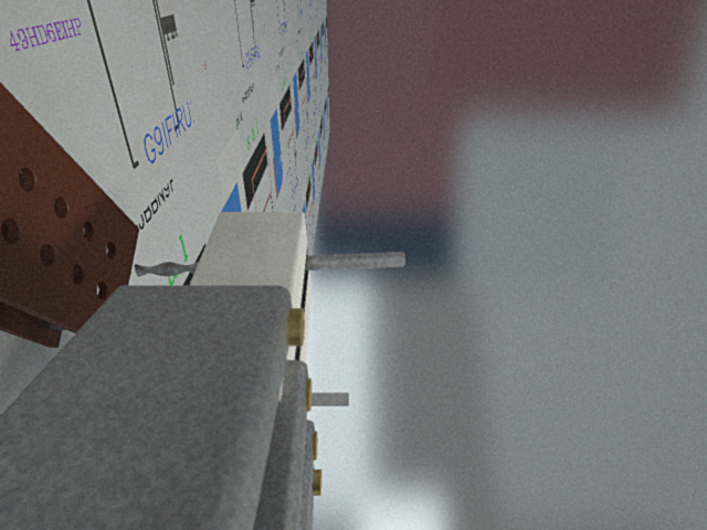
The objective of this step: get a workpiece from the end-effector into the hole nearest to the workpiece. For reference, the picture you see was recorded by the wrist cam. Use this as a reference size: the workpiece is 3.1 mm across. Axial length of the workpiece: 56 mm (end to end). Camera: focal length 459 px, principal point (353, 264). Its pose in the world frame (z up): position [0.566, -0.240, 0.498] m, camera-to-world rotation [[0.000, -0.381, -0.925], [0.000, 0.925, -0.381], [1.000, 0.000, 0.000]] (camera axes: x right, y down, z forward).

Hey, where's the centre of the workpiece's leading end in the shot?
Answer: (136, 270)

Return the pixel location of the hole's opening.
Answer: (78, 274)

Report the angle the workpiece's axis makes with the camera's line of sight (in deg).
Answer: 66

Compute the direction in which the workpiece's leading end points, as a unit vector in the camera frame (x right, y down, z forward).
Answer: [-1.00, 0.04, -0.01]

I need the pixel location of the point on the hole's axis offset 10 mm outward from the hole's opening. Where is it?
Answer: (126, 274)

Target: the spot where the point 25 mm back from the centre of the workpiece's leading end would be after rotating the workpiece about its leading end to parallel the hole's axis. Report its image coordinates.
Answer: (257, 270)

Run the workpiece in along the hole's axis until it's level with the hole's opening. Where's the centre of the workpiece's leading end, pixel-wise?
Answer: (78, 270)

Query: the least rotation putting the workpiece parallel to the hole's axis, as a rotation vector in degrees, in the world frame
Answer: [-3, 0, 0]

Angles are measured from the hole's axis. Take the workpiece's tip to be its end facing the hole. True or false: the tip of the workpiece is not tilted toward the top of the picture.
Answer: True

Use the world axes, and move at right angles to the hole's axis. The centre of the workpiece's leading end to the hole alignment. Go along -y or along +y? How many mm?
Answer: 1 mm +y

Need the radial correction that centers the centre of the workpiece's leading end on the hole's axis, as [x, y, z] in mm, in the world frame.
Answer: [-0.4, 0.7, 0.0]

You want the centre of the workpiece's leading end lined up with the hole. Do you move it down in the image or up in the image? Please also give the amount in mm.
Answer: 1 mm down

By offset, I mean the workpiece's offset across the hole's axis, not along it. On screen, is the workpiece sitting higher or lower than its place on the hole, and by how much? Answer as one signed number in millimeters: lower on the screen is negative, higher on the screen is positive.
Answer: +1 mm

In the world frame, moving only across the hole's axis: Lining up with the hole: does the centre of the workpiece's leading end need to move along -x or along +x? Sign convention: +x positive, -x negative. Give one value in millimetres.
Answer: 0
